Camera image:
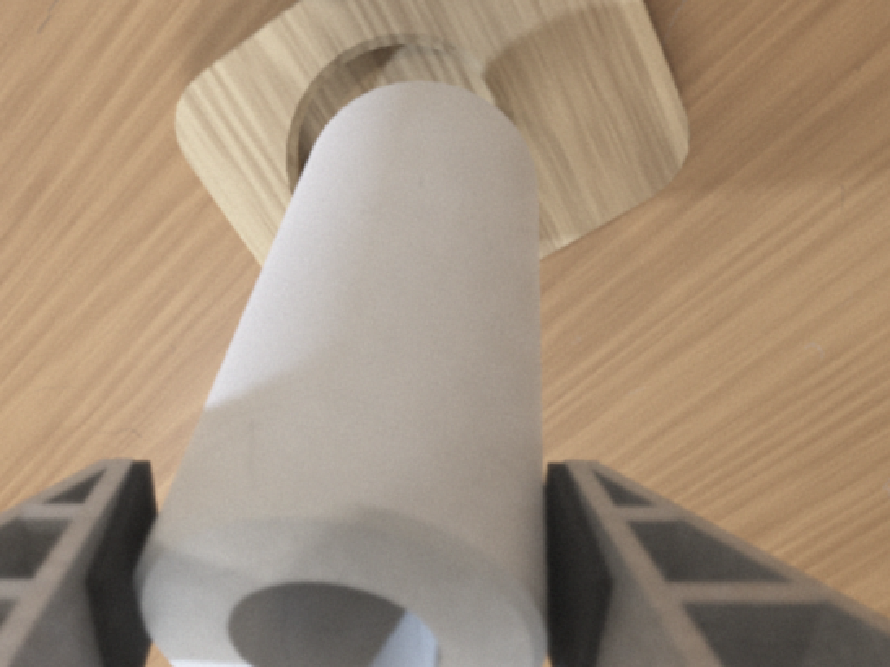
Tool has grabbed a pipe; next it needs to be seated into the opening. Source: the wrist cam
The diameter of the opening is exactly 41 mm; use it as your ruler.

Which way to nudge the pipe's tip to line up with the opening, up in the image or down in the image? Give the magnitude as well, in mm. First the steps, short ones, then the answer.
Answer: Tip at (418, 200), opening at (402, 162)
Gap along the axis ≈ 20.9 mm
Pushed straight in, it lands at (411, 169)
Its miss has a component of 7.0 px down in the image
Scale that way ≈ 5.33 px/mm
Offset = 7.0 / 5.33 = 1.3 mm
So: 1.3 mm up
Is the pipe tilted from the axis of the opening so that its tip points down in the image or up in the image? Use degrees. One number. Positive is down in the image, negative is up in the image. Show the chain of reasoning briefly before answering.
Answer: Tip at (418, 200)
50 mm back along its center line: (383, 385)
If it were straight, that would be at (448, 316)
The difference has a component of 74.9 px down in the image
At about 7.26 px/mm, that's 74.9 / 7.26 = 10.3 mm
Its rear end leans asin(10.3 / 50) = 12° that way, so its tip points up in the image
So: -12
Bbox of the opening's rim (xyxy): [296, 45, 508, 264]
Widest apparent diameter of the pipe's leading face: 232 px
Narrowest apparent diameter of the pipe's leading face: 215 px
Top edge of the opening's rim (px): (406, 45)
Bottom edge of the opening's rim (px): (398, 264)
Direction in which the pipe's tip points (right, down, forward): [0.16, -0.69, 0.70]
